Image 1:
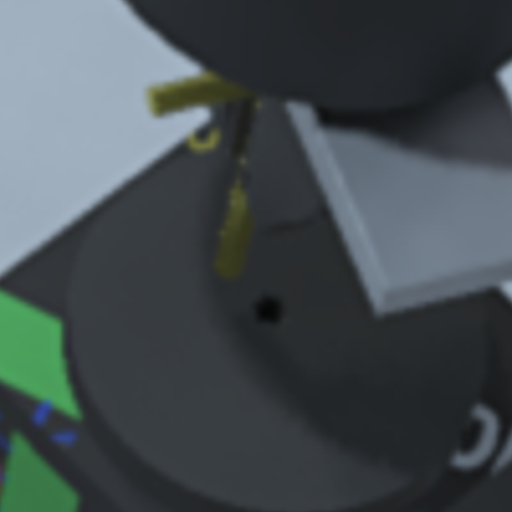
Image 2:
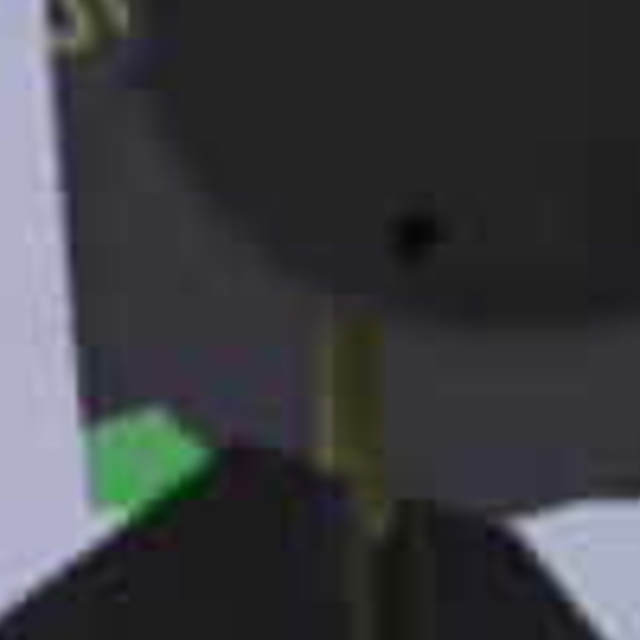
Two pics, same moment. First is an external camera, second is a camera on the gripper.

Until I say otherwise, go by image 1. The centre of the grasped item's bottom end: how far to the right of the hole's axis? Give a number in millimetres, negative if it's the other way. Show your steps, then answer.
Leading end at (228, 267), hole at (269, 308)
Gap along the axis ≈ 6.3 mm
Pushed straight in, it lands at (222, 292)
Its miss has a component of 50.4 px to the left
Scale that way ≈ 7.99 px/mm
Offset = 50.4 / 7.99 = 6.3 mm
Answer: -6.3
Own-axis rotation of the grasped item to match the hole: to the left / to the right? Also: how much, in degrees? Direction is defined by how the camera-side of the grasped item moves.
Unclear from this view: somewhere between 12° right and 45° right. A closer look or another angle would help.
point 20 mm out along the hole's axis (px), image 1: (292, 228)
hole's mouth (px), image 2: (419, 239)
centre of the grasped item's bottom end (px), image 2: (347, 321)
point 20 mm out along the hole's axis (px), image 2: (431, 389)
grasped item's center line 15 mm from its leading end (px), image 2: (349, 440)
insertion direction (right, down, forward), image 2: [-0.03, -0.37, 0.93]
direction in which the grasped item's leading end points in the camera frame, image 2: [-0.03, -0.37, 0.93]
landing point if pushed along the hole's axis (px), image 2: (346, 276)
